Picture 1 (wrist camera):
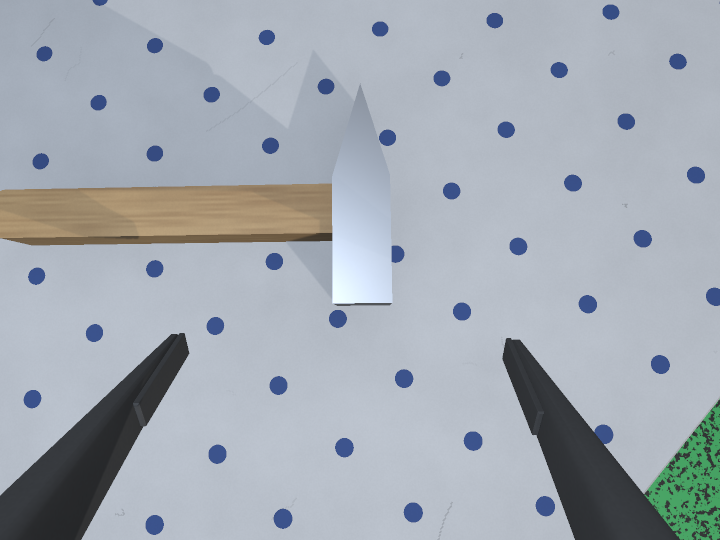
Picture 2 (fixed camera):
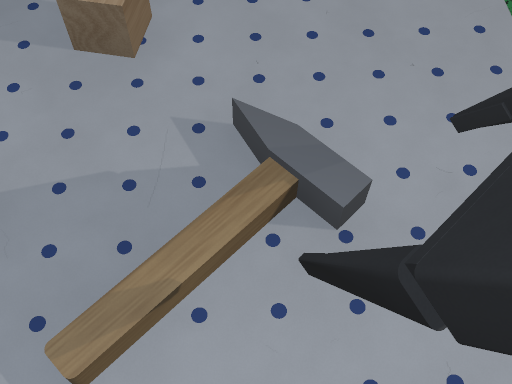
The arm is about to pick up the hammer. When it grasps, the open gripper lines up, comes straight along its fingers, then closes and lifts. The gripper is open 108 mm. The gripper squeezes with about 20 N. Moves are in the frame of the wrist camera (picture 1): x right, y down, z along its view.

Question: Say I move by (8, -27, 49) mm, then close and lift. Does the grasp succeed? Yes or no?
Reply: Yes

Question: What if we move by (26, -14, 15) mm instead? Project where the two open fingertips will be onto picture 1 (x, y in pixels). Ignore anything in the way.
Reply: (271, 300) and (559, 303)
